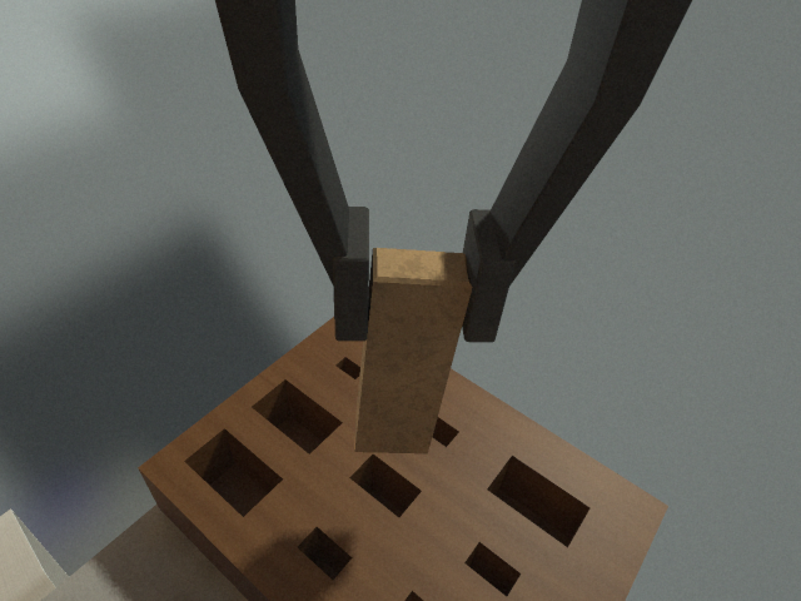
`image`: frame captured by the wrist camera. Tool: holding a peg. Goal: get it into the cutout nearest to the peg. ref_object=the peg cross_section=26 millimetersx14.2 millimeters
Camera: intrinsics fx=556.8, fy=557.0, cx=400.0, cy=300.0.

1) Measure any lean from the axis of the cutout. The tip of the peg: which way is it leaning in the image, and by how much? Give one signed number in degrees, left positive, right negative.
3.0°
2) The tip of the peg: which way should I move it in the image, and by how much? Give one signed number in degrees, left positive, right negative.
-3.0°
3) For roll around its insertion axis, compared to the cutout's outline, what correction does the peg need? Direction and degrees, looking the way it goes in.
Clockwise 40.9°
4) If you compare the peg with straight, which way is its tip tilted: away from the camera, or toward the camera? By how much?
Toward the camera, 1.7 degrees
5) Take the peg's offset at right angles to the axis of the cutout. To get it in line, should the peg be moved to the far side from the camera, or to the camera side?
To the far side from the camera, 3.8 mm.
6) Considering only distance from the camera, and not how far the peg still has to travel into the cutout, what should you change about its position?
Move it farther from the camera
